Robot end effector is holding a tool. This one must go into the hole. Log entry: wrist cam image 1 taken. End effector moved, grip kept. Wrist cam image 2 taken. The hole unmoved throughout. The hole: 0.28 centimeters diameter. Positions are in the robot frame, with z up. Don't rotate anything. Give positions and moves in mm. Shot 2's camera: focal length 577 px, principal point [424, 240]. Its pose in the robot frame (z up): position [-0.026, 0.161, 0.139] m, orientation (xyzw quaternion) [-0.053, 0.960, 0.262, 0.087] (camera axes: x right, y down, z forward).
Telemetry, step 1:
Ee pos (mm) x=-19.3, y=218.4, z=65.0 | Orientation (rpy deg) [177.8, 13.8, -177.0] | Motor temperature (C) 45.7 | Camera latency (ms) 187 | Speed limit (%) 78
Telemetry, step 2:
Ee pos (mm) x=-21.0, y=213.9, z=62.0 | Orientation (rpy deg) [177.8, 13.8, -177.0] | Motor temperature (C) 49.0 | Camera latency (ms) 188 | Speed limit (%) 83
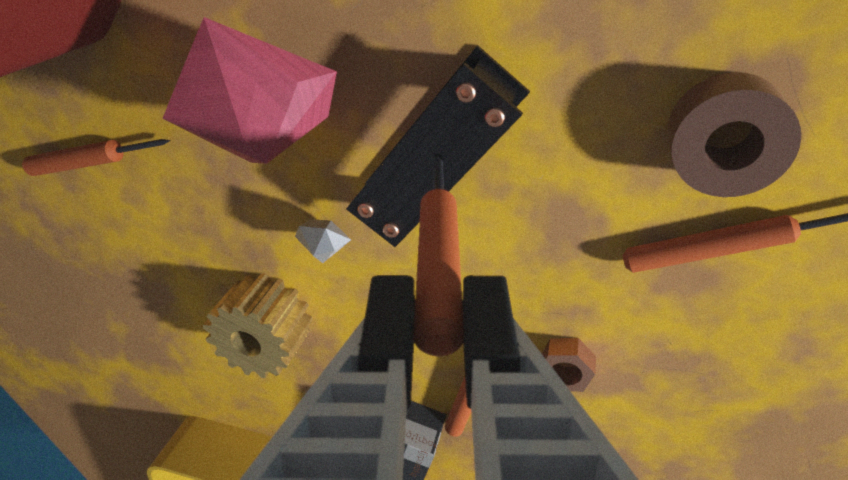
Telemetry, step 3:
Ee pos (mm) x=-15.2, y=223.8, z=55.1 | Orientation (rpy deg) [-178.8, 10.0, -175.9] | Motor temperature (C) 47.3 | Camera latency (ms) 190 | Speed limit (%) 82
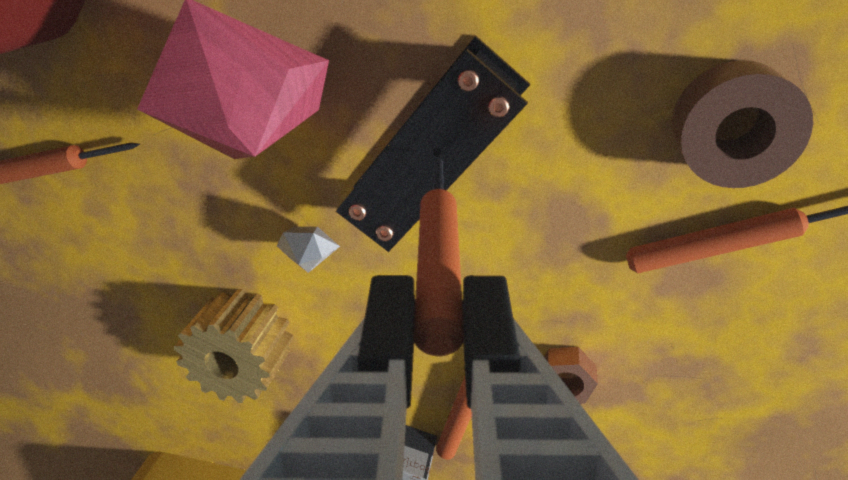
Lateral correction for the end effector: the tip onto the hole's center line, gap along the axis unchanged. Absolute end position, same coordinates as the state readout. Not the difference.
x=-14.0, y=223.8, z=55.1
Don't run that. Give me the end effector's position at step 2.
x=-21.0, y=213.9, z=62.0
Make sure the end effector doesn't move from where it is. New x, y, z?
x=-15.2, y=223.8, z=55.1
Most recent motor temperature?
47.3 C
